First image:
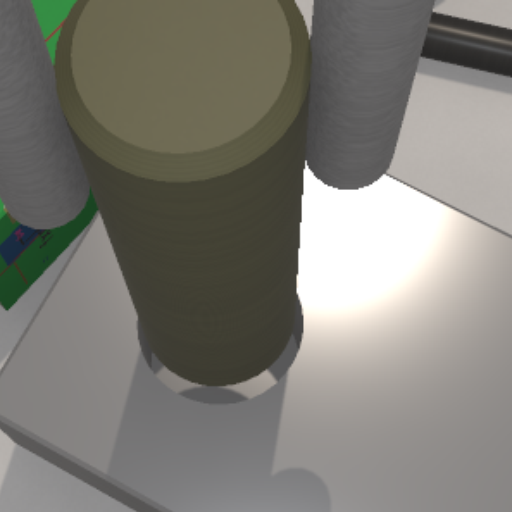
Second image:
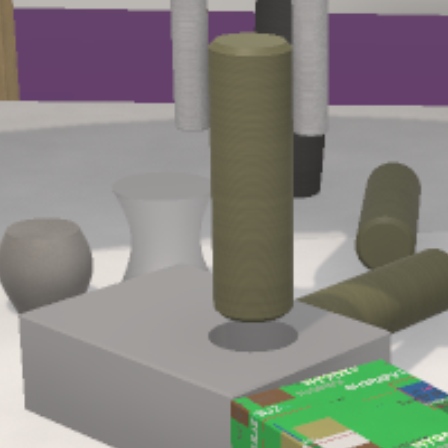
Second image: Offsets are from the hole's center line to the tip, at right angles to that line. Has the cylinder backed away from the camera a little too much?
Yes
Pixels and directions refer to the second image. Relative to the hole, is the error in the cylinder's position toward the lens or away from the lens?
Away from the lens
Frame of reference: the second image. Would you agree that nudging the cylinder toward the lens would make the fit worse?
No
